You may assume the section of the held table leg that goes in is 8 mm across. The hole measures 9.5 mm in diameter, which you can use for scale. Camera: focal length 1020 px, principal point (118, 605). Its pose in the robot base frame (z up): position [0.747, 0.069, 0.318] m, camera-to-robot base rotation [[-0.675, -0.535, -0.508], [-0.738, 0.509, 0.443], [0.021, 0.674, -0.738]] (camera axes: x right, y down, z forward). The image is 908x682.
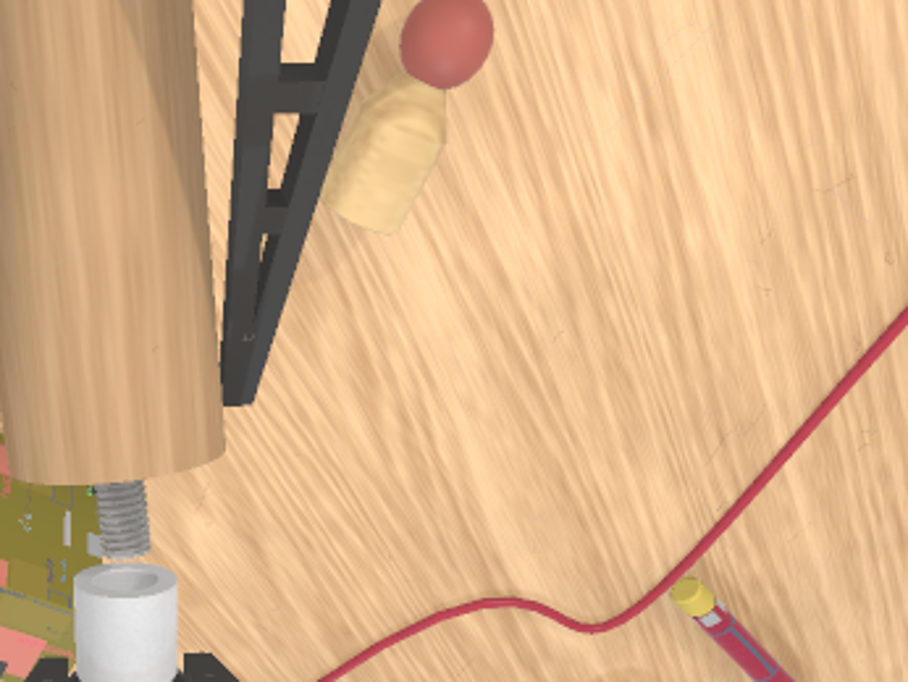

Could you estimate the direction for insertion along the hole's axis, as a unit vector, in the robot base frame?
[-0.70, 0.62, 0.36]

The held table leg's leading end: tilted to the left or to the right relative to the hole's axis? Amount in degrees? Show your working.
Leading end at (126, 552)
50 mm back along its center line: (90, 204)
If it were straight, that would be at (120, 202)
The difference has a component of 31.1 px to the left
At about 7.33 px/mm, that's 31.1 / 7.33 = 4.2 mm
Its tail end leans asin(4.2 / 50) = 5° that way, so its leading end points to the right
=> 5 degrees right

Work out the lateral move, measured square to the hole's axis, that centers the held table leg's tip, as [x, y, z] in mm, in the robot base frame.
[0.1, 0.3, -0.3]

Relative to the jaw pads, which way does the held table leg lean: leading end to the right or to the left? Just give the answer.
right

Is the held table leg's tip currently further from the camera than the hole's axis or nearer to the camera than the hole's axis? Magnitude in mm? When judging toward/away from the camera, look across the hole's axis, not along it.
0.3 mm nearer

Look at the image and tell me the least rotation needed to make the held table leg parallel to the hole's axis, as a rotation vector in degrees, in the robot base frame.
[-3, 0, -5]

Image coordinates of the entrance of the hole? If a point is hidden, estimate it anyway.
(125, 579)

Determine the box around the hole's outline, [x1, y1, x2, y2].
[95, 569, 155, 590]

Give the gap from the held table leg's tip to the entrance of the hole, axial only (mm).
4.6

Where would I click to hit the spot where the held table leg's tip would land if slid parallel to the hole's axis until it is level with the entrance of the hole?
(127, 580)

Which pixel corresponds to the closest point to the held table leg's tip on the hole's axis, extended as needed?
(124, 551)
